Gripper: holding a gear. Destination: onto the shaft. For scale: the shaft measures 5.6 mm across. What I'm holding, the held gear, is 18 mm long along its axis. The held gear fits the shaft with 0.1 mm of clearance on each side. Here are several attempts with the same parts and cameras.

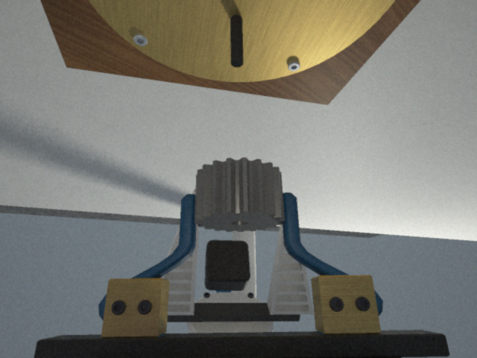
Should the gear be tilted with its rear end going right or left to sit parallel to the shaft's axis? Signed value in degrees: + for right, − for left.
0.0
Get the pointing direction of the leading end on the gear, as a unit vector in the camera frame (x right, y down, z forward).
[-0.01, -0.93, 0.36]

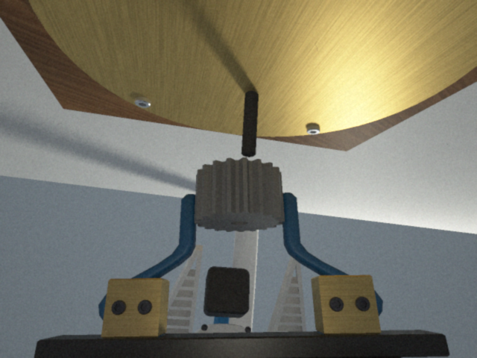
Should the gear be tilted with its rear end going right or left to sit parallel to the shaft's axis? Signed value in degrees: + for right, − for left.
-4.2
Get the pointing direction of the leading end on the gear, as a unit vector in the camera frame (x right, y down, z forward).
[-0.01, -0.93, 0.36]

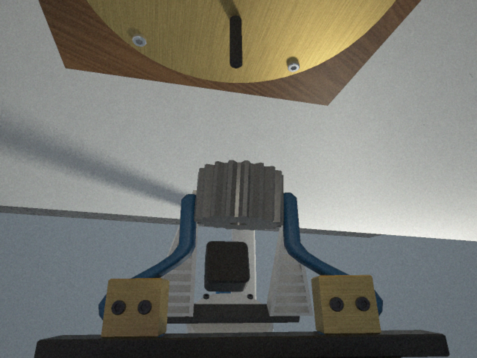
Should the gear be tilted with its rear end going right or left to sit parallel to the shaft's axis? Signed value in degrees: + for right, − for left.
3.8
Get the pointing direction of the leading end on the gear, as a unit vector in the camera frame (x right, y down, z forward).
[0.05, -0.95, 0.30]

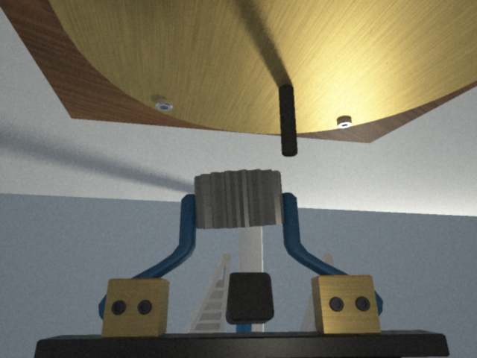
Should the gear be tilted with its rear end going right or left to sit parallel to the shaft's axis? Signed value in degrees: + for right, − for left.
-2.1
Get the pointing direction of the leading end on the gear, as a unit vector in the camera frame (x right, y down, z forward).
[-0.06, -0.99, 0.10]

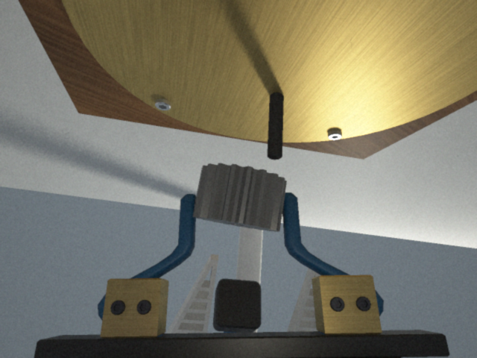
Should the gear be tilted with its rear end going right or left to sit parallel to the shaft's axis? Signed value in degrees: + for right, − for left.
6.2
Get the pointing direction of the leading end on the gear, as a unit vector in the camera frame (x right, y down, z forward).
[0.17, -0.97, 0.19]

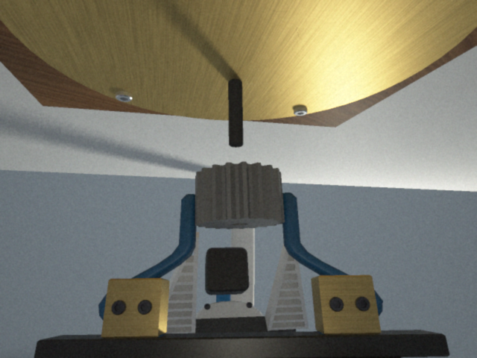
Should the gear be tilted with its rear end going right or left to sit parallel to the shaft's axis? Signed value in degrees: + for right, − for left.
-1.0
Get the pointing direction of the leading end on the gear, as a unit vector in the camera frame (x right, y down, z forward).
[-0.03, -0.96, 0.26]
